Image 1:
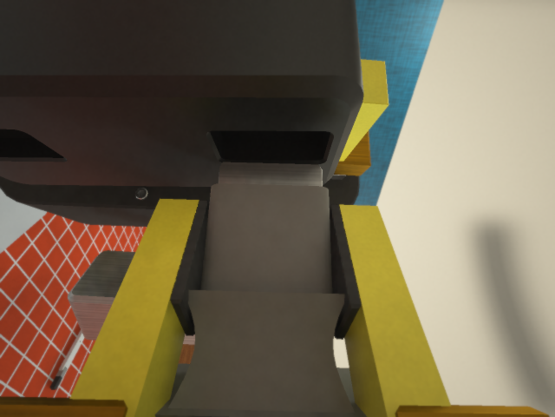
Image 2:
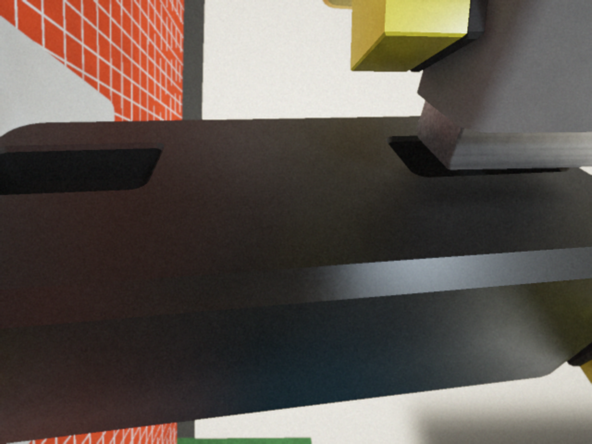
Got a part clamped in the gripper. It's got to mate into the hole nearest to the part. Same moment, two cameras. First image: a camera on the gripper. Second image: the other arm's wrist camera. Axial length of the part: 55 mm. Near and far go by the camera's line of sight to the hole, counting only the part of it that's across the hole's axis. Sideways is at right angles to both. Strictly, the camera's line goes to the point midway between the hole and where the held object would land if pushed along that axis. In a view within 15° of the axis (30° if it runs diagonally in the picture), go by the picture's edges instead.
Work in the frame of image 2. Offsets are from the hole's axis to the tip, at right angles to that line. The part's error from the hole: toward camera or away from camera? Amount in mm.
Toward camera, 4 mm.
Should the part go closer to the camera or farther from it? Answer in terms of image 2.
Farther
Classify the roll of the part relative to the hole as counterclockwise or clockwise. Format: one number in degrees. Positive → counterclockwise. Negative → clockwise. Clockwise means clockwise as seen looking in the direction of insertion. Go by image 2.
-2
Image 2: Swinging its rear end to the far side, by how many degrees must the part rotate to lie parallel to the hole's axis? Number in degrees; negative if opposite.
0
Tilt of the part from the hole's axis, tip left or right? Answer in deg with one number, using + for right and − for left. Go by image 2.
0
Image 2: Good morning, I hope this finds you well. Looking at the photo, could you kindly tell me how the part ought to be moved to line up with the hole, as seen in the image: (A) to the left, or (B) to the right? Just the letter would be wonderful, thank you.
A
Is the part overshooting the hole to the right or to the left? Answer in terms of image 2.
right
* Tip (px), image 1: (270, 173)
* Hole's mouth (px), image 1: (270, 149)
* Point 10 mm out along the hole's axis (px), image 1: (269, 190)
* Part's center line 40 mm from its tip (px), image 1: (264, 357)
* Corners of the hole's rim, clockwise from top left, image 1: (208, 132), (331, 133), (322, 163), (221, 162)
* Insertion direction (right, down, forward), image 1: [0.02, -0.95, 0.32]
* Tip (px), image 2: (501, 150)
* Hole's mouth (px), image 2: (471, 152)
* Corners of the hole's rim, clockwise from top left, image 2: (387, 138), (512, 134), (568, 169), (418, 175)
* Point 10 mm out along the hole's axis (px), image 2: (498, 91)
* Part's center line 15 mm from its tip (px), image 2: (560, 34)
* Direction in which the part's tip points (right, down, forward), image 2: [-0.03, 0.77, 0.63]
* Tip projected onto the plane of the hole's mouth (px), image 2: (491, 169)
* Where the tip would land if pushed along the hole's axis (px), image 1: (271, 161)
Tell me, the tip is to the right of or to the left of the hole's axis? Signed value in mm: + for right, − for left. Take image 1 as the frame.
0
